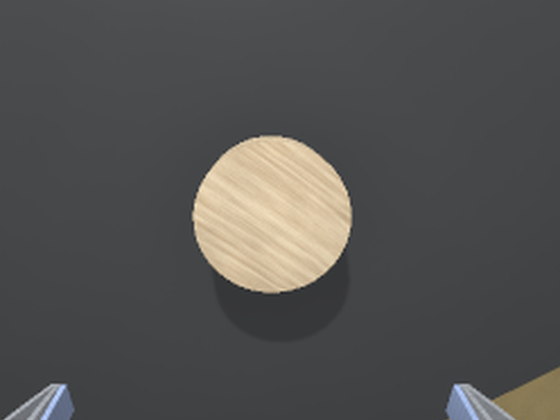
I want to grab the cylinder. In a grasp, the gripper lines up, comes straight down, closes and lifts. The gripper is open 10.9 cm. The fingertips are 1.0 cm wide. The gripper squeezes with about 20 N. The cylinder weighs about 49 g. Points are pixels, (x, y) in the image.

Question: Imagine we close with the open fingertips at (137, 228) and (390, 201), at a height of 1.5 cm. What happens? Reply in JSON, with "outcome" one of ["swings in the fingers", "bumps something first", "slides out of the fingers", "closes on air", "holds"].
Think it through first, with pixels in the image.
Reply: Way in: clear.
The fingers overlap it by 1.2 cm from their tips.
Width at the pads: 6.1 cm
Once gripped, the pads press on it head-on.
Weight: about 49 g
Center of mass: (271, 211), 0.1 cm horizontally from the middle of where it's gripped
The pads can hold that.
Answer: {"outcome": "holds"}
